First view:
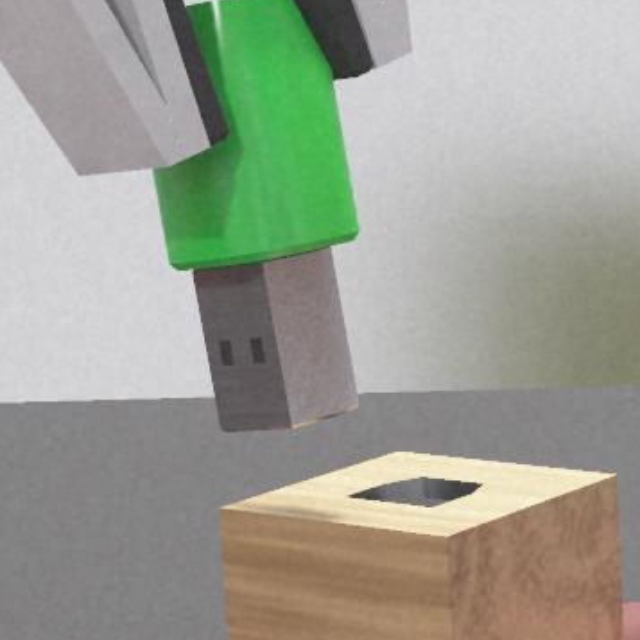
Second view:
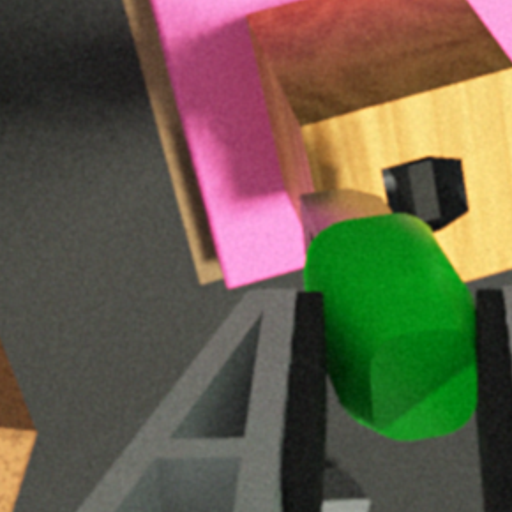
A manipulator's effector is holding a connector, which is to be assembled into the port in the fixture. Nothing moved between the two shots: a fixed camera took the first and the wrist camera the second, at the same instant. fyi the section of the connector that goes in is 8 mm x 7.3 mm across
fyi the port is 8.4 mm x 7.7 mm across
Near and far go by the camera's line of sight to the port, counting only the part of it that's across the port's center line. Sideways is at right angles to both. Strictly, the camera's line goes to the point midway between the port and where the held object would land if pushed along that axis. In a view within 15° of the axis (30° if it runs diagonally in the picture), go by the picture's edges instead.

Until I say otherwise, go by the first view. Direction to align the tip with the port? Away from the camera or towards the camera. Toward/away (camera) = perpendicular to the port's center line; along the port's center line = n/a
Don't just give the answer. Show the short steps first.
The first view: tip at [296, 420], port at [420, 491]
The second view: tip at [342, 230], port at [426, 196]
Let g be the gap along the axis, d the offset away from the first view's camera, and s the offset to the right in the first view
s ≈ -8.7 mm
In the first view it looks 5.6 mm out along the axis: 0.98 g + 0.22 d = 5.6
In the second view it looks -7.9 mm across the axis (right is positive): 0.91 d + 0.41 s = -7.9
Solving: g = 6.8 mm, d = -4.8 mm
So: away

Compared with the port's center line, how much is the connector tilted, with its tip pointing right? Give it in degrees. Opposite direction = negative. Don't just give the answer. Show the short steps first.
Tip at [296, 420]
30 mm back along its center line: [221, 6]
If it were straight, that would be at [271, 0]
The difference has a component of 51.7 px left
At about 14.36 px/mm, that's 51.7 / 14.36 = 3.6 mm
Its rear end leans asin(3.6 / 30) = 7° that way, so its tip points right
So: 7

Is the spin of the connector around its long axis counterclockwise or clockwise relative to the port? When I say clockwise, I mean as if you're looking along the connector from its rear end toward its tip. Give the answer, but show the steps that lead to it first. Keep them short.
Across its tip, its midline runs from [256, 431] to [334, 409]
Matched to the port, that would run from [261, 430] to [329, 409]
So it's rolled about 8° clockwise
So: clockwise

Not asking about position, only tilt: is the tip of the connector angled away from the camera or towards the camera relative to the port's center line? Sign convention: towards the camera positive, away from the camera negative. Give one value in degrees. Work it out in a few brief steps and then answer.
If it were straight, the connector would be seen about 79° from end-on
It's seen about 84° from end-on
Its rear end leans 84 - 79 = 5° away from the camera, so its tip points towards the camera
So: 5

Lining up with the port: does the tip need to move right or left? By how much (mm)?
8.7 mm right
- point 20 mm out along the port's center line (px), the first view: [406, 223]
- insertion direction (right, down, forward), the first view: [0.04, 0.99, 0.11]
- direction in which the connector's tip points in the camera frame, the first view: [0.17, 0.98, 0.04]
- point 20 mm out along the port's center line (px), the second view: [492, 311]
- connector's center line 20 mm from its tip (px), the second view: [393, 326]
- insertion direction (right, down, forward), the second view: [-0.27, -0.58, 0.77]
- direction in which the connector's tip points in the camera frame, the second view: [-0.23, -0.46, 0.86]
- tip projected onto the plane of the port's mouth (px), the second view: [324, 192]
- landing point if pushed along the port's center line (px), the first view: [301, 514]

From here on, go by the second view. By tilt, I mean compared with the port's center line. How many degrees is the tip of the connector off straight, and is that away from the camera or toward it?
8°, away from the camera

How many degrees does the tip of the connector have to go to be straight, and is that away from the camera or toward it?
8°, toward the camera
